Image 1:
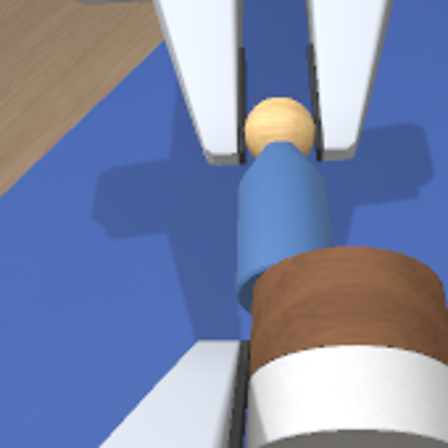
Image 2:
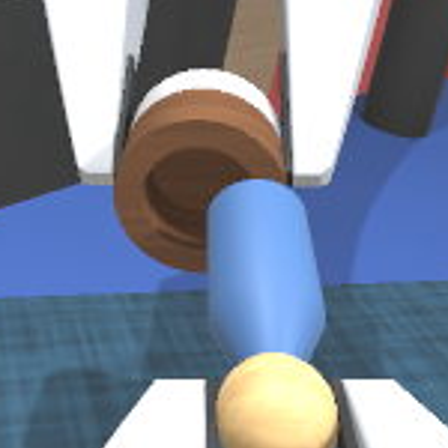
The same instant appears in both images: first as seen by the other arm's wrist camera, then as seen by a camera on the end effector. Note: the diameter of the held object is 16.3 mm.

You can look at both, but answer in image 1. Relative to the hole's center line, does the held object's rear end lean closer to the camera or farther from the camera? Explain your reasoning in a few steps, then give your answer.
Leading end at (286,296)
30 mm back along its center line: (281,163)
If it were straight, that would be at (287,151)
The difference has a component of 11.0 px farther from the camera
At about 3.31 px/mm, that's 11.0 / 3.31 = 3.3 mm
Its rear end leans asin(3.3 / 30) = 6° that way, so its leading end points closer to the camera
Answer: farther
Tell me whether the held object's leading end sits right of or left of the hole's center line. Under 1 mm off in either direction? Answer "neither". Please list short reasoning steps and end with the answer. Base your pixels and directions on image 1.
Leading end at (286,296), hole at (347,297)
Gap along the axis ≈ 1.6 mm
Pushed straight in, it lands at (286,305)
Its miss has a component of 60.6 px left
Scale that way ≈ 6.42 px/mm
Offset = 60.6 / 6.42 = 9.4 mm
Answer: left
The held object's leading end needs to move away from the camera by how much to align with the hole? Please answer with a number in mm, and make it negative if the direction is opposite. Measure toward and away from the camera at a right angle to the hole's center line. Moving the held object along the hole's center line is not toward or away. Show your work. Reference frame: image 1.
Image 1: leading end at (286,296), hole at (347,297)
Image 2: leading end at (256,218), hole at (199,199)
Let g be the gap along the axis, d the offset away from image 1's camera, and s the offset to the right in image 1
s ≈ -9.4 mm
In image 1 it looks 0.5 mm out along the axis: 0.89 g - 0.46 d - 0.02 s = 0.5
In image 2 it looks 2.0 mm out along the axis: 0.5 g + 0.86 d + 0.09 s = 2.0
Solving: g = 1.6 mm, d = 2.4 mm
Answer: -2.4
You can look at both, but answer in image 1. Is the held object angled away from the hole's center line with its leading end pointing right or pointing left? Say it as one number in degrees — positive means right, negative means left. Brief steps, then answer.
Leading end at (286,296)
30 mm back along its center line: (281,163)
If it were straight, that would be at (287,151)
The difference has a component of 7.4 px left
At about 5.2 px/mm, that's 7.4 / 5.2 = 1.4 mm
Its rear end leans asin(1.4 / 30) = 3° that way, so its leading end points right
Answer: +3
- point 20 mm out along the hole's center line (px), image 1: (340,192)
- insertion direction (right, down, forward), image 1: [-0.03, 0.72, -0.69]
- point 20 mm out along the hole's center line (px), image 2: (192,268)
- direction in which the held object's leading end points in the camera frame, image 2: [0.06, -0.47, 0.88]
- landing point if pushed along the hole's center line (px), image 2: (255,213)
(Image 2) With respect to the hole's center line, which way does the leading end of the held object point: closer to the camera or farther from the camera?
closer
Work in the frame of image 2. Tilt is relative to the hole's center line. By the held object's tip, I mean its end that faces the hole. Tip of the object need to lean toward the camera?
No
